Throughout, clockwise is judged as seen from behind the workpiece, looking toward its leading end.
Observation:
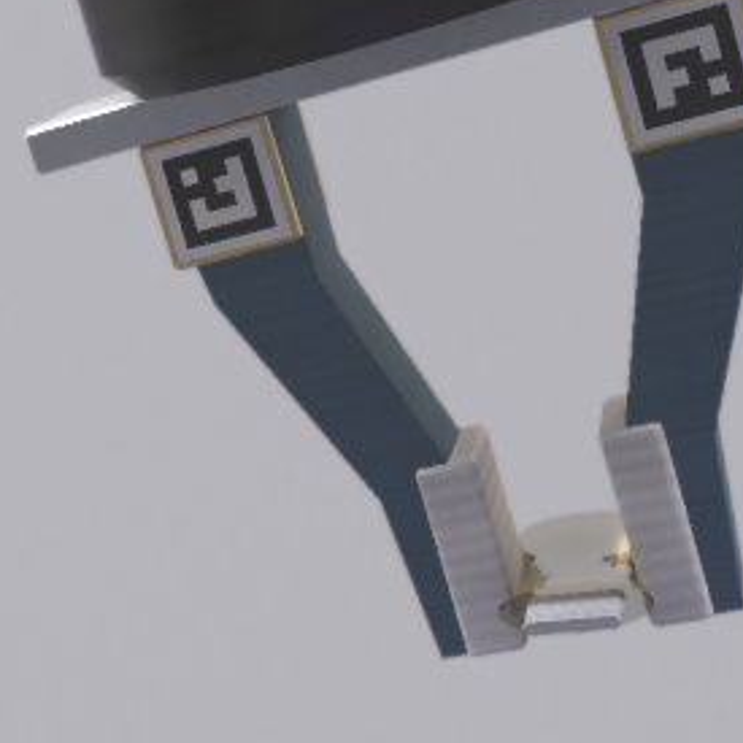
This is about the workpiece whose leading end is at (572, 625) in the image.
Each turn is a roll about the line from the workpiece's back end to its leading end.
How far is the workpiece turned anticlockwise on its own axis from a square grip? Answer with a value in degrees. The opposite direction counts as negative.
+5
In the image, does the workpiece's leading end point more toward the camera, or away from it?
toward
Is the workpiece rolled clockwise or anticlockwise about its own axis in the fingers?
anticlockwise
